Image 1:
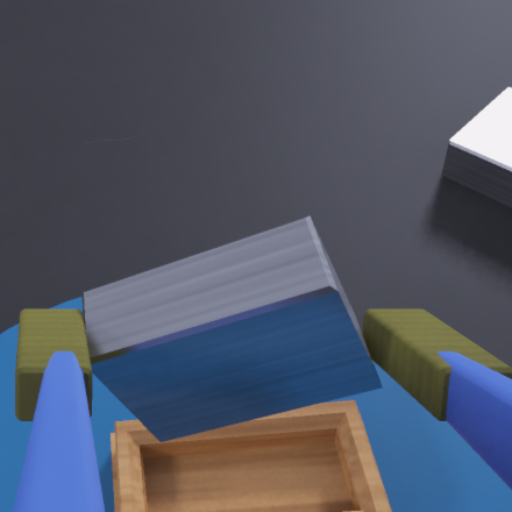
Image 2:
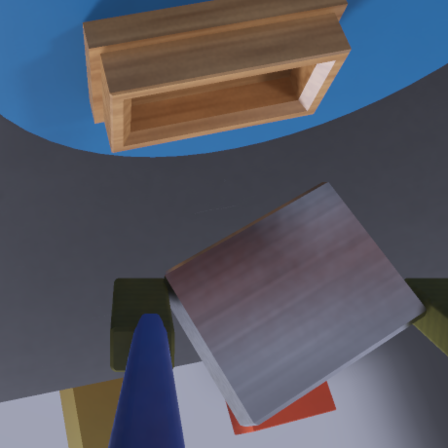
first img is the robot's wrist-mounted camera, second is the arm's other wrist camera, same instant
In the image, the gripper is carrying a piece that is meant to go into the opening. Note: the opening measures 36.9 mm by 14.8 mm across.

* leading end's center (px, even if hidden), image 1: (257, 381)
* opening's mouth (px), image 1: (242, 471)
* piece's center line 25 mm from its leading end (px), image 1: (201, 299)
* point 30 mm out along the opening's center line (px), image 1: (237, 388)
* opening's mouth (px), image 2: (223, 105)
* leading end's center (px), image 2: (241, 235)
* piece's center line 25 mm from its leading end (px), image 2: (324, 357)
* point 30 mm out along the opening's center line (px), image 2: (271, 248)
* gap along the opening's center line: 25.6 mm
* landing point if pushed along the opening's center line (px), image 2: (203, 117)
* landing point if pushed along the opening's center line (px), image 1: (259, 451)
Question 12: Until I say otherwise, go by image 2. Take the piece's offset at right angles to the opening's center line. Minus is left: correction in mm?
4.5 mm
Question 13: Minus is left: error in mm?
-4.5 mm
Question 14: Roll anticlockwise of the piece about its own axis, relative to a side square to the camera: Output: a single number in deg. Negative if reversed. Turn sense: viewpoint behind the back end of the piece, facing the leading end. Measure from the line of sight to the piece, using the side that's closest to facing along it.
-18
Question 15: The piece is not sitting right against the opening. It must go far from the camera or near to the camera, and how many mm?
Near to the camera, by 2.1 mm.
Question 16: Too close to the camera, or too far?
Too far.
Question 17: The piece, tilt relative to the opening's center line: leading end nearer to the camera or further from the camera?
nearer
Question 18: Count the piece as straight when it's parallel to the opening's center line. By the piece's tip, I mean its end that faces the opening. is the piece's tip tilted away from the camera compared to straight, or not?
no
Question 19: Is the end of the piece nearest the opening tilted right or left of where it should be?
left
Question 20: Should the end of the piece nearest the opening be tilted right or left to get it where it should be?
right
